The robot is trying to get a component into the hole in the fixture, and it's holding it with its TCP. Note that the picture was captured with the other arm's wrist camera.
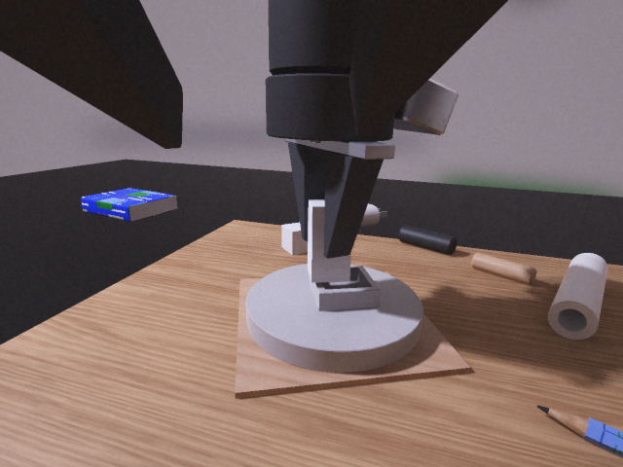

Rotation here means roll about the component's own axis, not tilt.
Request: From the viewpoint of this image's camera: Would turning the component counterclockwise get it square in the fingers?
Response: yes
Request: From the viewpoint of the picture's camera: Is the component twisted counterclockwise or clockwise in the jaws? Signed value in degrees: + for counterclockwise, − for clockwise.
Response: -18
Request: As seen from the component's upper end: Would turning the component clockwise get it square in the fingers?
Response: no
